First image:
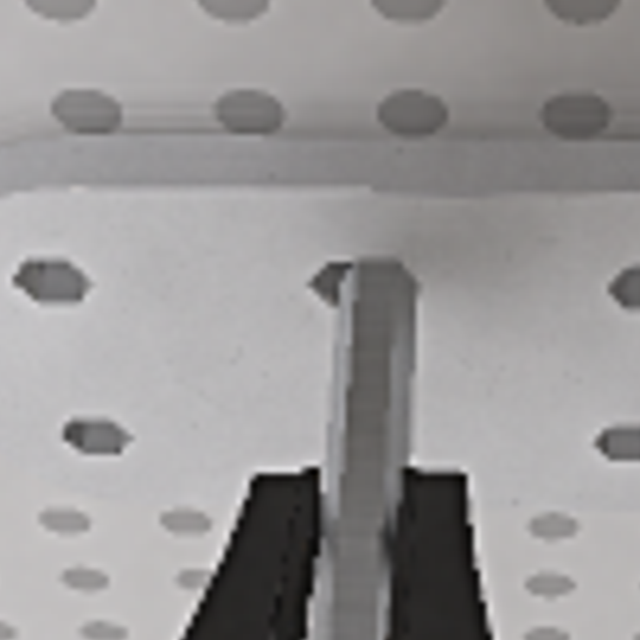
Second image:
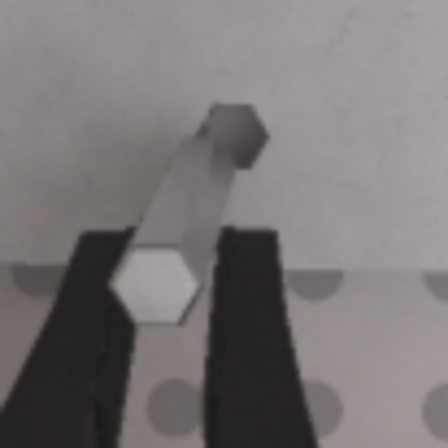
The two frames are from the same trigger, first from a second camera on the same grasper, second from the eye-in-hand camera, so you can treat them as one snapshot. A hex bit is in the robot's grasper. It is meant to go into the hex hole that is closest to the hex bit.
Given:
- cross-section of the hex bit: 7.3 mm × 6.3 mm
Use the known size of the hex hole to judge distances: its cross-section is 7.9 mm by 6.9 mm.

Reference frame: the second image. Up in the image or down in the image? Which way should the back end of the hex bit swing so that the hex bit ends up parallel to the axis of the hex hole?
Up
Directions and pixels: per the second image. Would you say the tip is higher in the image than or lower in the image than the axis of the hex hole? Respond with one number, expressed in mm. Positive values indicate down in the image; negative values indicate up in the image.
3
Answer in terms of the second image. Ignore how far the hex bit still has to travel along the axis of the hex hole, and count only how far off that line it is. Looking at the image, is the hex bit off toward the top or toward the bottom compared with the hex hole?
It's off toward the bottom of the image.
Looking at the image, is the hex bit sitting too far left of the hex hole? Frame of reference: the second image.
Yes
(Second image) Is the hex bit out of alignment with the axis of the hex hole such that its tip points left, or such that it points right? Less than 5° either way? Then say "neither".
neither
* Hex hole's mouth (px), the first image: (349, 285)
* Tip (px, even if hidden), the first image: (378, 280)
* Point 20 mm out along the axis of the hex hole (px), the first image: (338, 465)
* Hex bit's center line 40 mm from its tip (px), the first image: (357, 624)
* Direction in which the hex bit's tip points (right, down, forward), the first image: [0.02, -0.71, 0.70]
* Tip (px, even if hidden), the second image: (201, 167)
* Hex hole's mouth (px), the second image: (231, 136)
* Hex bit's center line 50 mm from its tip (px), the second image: (160, 276)
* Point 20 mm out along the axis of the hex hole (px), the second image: (223, 128)
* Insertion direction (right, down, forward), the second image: [0.02, 0.03, 1.00]
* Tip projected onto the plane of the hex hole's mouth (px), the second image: (202, 167)
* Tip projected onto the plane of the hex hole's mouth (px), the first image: (379, 264)
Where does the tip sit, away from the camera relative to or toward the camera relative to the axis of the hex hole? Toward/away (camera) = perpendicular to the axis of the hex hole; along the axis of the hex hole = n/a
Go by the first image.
Toward
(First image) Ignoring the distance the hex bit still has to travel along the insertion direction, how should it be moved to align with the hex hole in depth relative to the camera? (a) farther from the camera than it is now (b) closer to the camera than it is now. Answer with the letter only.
a
